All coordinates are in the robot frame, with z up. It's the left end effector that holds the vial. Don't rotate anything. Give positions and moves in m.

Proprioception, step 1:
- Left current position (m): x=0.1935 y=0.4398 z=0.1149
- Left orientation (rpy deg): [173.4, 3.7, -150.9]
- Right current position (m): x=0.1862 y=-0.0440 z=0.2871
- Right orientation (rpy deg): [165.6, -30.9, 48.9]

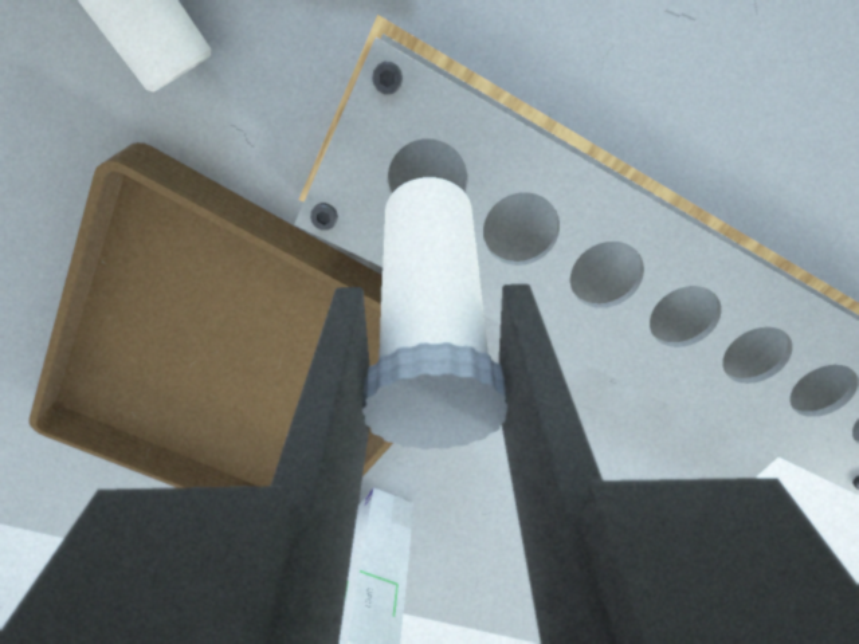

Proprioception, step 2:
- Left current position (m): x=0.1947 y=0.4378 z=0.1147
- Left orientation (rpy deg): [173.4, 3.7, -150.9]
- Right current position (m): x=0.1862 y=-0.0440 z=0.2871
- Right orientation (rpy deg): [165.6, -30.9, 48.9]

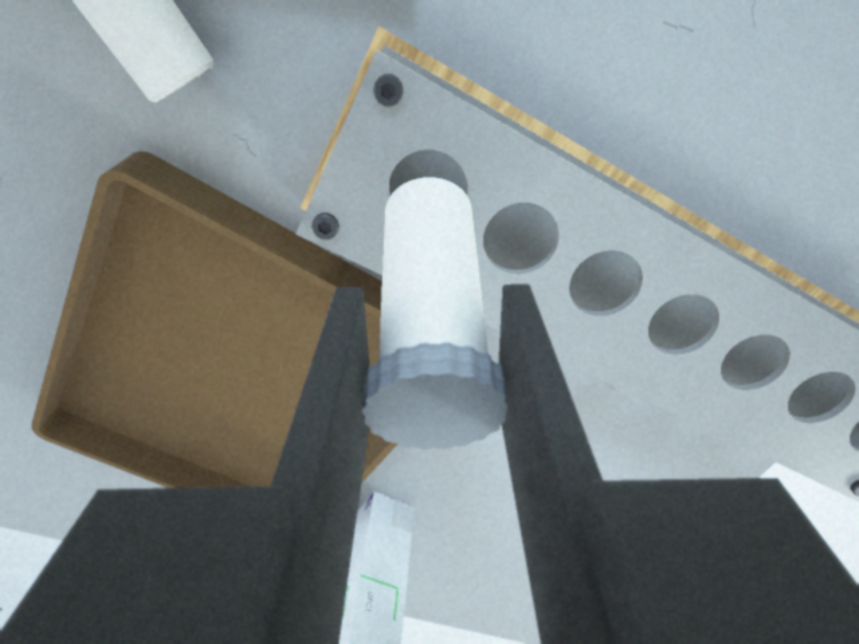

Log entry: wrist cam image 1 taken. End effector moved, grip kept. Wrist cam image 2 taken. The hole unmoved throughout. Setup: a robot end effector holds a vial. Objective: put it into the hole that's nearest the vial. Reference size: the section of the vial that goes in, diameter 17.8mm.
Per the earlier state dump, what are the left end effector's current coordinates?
x=0.1947 y=0.4378 z=0.1147
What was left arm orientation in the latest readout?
[173.4, 3.7, -150.9]
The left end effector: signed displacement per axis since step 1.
x=0.0012 y=-0.0020 z=-0.0002
